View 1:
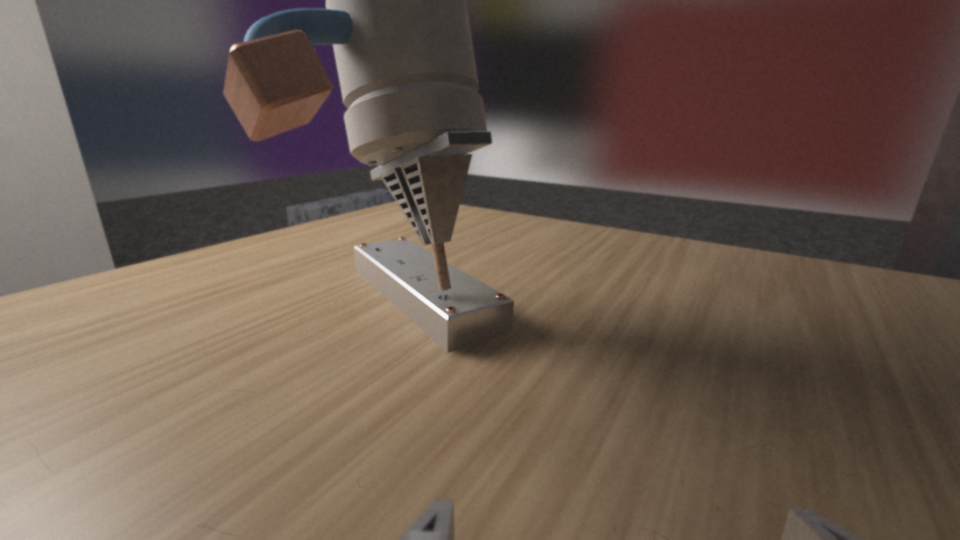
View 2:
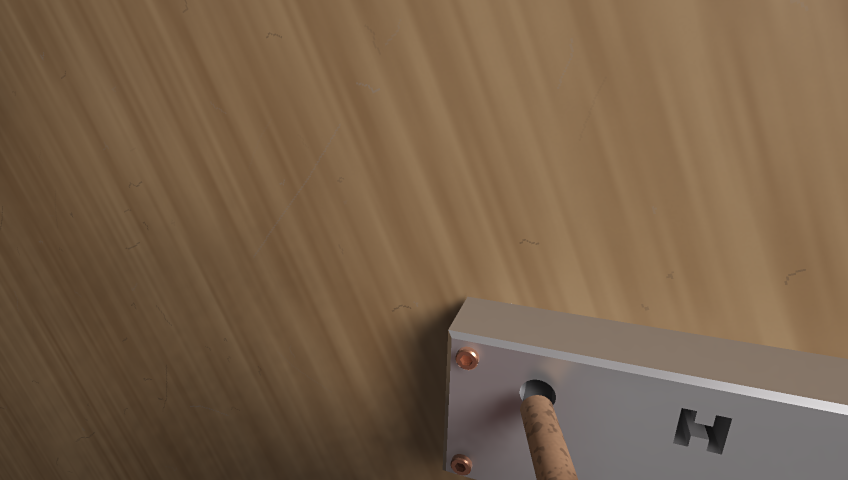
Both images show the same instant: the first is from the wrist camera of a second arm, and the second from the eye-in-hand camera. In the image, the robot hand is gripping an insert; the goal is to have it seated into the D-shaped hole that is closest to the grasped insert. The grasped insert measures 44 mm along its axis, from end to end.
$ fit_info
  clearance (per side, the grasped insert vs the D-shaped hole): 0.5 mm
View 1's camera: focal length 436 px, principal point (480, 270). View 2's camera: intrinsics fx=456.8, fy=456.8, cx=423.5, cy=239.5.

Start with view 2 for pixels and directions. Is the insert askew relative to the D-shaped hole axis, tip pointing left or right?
Left

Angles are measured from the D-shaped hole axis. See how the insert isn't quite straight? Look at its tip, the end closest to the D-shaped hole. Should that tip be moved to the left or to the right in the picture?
Right
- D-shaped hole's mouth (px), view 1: (445, 297)
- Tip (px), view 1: (445, 289)
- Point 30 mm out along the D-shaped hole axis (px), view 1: (445, 246)
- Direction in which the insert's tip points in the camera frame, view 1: [0.15, 0.98, 0.12]
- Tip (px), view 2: (536, 408)
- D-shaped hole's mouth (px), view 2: (537, 395)
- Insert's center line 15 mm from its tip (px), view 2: (551, 460)
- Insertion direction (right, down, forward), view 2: [0.33, -0.30, 0.90]
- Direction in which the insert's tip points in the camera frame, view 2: [0.04, -0.32, 0.95]
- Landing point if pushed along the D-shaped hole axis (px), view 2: (538, 395)
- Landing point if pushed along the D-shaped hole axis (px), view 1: (445, 297)
